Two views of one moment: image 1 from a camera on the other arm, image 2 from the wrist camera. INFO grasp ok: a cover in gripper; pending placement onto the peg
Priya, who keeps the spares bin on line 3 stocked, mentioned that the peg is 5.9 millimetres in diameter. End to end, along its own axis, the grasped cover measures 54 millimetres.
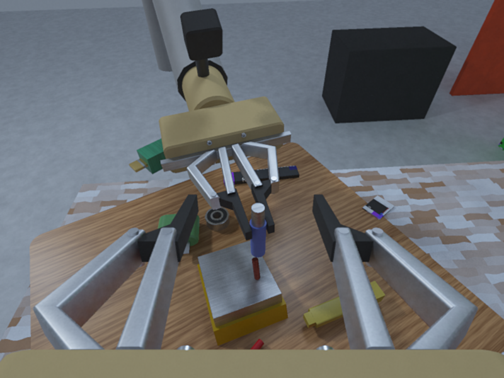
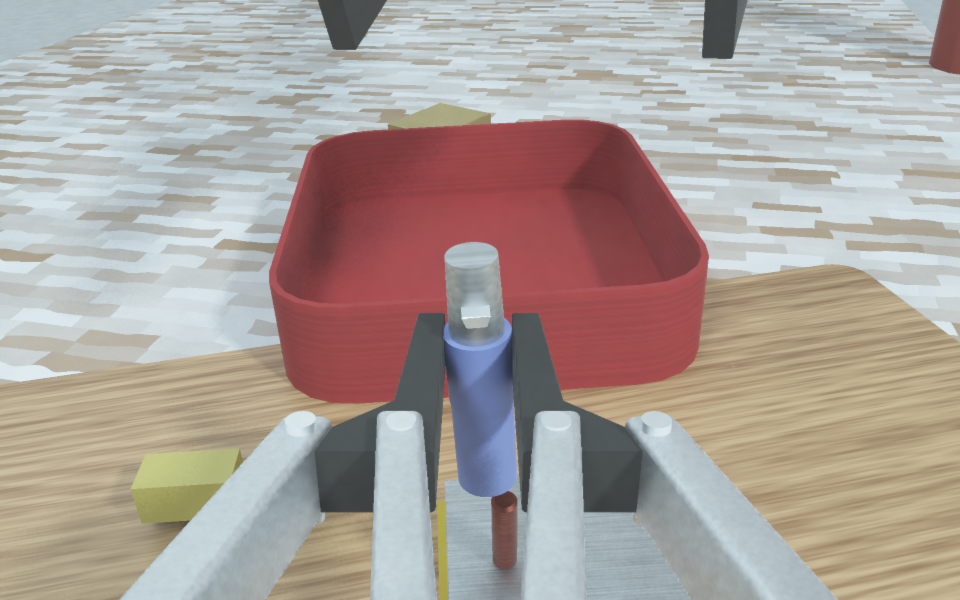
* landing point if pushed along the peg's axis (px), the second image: (488,498)

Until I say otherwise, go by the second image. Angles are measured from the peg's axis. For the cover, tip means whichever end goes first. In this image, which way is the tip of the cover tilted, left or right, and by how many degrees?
Right, 2 degrees

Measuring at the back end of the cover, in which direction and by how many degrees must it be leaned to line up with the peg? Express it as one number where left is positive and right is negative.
-2°
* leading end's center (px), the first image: (258,251)
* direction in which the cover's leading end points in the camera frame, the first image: [0.01, 0.74, 0.67]
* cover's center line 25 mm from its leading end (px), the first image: (258,233)

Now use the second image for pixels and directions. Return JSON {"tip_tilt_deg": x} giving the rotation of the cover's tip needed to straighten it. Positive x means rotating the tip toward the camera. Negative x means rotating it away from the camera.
{"tip_tilt_deg": -10}

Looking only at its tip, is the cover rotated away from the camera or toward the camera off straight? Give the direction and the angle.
Toward the camera, 10°
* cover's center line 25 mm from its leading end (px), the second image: (480,384)
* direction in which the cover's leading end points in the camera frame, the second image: [0.06, 0.84, 0.53]
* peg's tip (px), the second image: (504,499)
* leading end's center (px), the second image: (487,476)

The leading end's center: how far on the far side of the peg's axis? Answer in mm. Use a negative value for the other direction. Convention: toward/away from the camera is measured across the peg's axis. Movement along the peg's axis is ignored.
0.2
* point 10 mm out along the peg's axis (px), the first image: (253,251)
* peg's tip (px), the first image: (254,259)
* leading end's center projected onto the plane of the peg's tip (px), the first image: (258,258)
